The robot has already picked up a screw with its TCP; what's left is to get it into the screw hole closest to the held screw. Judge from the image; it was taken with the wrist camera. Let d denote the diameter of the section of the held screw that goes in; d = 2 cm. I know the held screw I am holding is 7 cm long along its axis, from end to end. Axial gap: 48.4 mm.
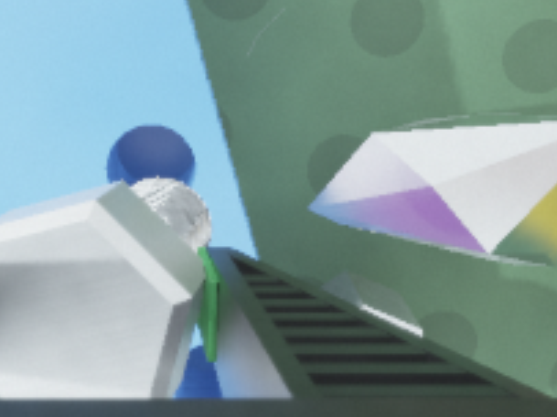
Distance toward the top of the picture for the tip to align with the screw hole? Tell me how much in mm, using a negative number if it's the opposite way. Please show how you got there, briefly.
Tip at (162, 226), screw hole at (150, 169)
Gap along the axis ≈ 48.4 mm
Pushed straight in, it lands at (168, 181)
Its miss has a component of 11.6 px toward the bottom of the picture
Scale that way ≈ 4.24 px/mm
Offset = 11.6 / 4.24 = 2.7 mm
Answer: 2.7
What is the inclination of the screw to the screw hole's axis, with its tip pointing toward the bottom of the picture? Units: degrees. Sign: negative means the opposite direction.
1
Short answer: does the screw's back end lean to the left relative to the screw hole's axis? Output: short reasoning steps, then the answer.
Tip at (162, 226)
50 mm back along its center line: (98, 292)
If it were straight, that would be at (153, 301)
The difference has a component of 55.8 px to the left
At about 6.67 px/mm, that's 55.8 / 6.67 = 8.4 mm
Its back end leans asin(8.4 / 50) = 10° that way, so its tip points to the right
Answer: Yes
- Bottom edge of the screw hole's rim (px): (150, 213)
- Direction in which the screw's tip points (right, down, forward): [0.26, -0.24, 0.94]
